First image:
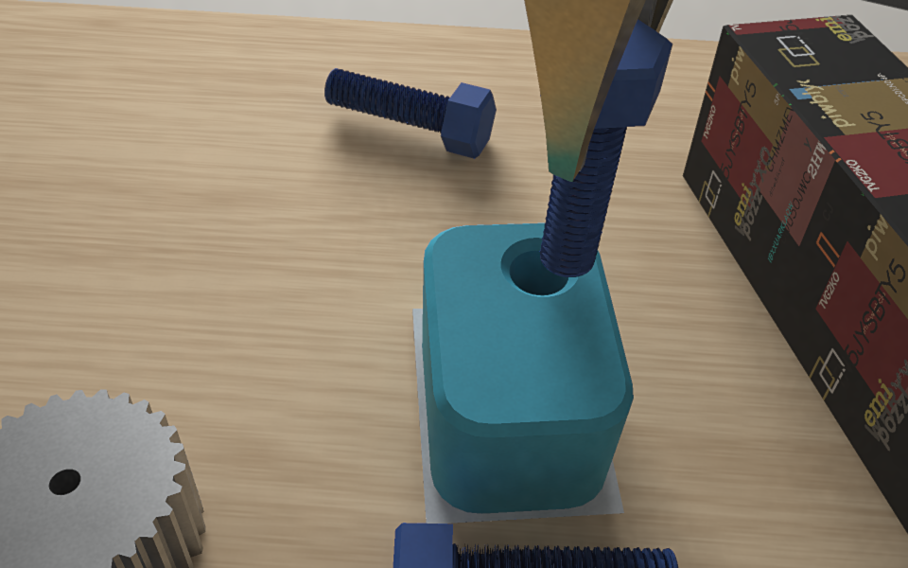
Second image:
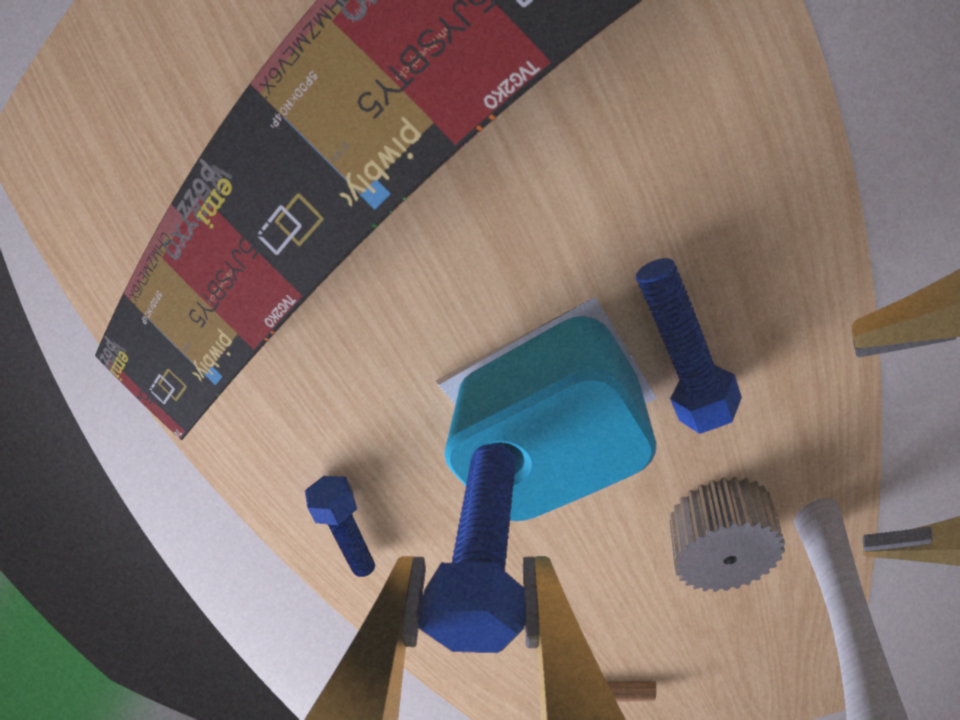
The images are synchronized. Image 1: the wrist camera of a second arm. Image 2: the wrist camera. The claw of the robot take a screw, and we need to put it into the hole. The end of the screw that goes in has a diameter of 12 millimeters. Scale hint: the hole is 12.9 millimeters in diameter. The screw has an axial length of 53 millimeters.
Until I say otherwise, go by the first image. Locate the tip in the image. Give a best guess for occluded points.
[567, 258]
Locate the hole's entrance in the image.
[540, 266]
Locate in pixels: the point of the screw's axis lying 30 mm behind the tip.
[589, 147]
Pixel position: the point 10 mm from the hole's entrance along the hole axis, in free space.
[545, 234]
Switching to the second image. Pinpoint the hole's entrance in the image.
[501, 464]
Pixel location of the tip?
[493, 460]
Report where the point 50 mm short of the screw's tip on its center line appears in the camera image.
[470, 621]
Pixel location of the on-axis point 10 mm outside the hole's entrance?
[498, 489]
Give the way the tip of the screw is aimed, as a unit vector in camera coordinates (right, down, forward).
[0.11, -0.50, 0.86]
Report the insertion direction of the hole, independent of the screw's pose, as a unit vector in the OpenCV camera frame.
[0.09, -0.50, 0.86]
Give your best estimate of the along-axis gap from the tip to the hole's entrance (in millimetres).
4 mm
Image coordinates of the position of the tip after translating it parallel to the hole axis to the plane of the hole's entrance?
[494, 450]
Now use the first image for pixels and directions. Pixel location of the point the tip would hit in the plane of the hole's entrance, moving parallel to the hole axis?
[564, 270]
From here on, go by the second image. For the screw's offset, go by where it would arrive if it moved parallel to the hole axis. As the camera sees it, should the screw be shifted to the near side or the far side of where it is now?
the far side
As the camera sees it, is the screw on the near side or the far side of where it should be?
the near side
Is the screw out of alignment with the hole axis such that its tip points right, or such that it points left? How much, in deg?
Right, 0.9°
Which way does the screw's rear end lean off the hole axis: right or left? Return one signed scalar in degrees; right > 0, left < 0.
-0.9
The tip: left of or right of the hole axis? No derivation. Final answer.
Left
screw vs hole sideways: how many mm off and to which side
2 mm, left
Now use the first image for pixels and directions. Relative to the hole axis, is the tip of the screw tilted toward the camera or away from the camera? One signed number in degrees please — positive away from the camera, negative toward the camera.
-0.9
